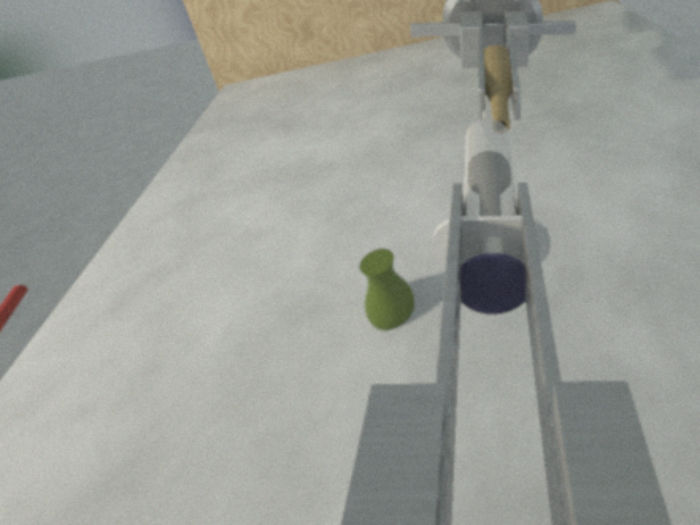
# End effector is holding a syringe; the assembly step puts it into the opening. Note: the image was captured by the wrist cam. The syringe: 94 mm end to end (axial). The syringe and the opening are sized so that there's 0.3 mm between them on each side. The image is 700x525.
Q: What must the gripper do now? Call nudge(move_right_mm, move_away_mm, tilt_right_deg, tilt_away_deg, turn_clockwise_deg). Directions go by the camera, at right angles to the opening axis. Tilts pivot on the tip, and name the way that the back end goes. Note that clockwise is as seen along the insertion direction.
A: nudge(6.2, 7.7, 0, 0, 0)
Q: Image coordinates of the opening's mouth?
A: (501, 125)
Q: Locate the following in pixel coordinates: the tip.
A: (486, 113)
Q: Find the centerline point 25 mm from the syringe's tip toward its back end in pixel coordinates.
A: (488, 144)
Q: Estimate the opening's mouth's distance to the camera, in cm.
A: 23.0 cm
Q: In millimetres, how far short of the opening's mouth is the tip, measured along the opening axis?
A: 1.1 mm
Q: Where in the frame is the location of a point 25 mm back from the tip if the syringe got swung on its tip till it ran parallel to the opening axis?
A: (488, 144)
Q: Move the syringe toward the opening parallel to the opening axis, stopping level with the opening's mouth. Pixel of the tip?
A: (486, 112)
